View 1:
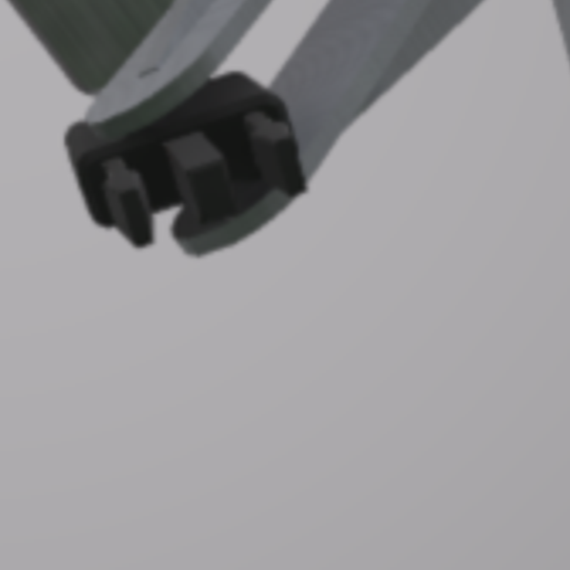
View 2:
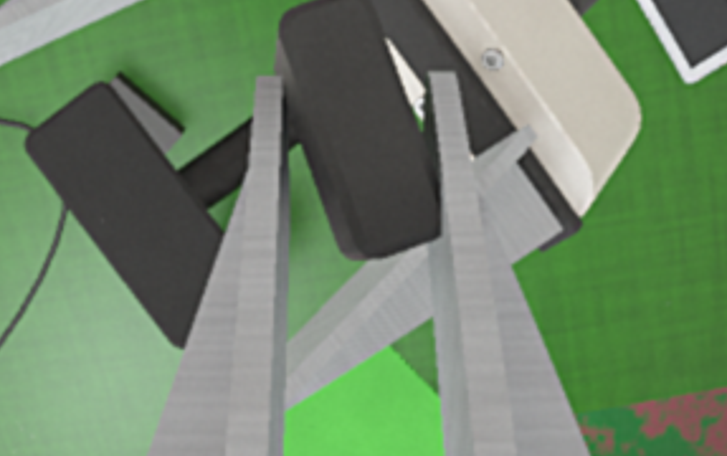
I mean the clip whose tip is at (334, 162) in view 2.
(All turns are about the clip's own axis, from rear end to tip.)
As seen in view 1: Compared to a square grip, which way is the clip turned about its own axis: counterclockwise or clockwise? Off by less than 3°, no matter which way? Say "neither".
Clockwise
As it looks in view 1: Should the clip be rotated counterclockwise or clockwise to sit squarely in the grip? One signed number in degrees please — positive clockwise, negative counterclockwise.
-19
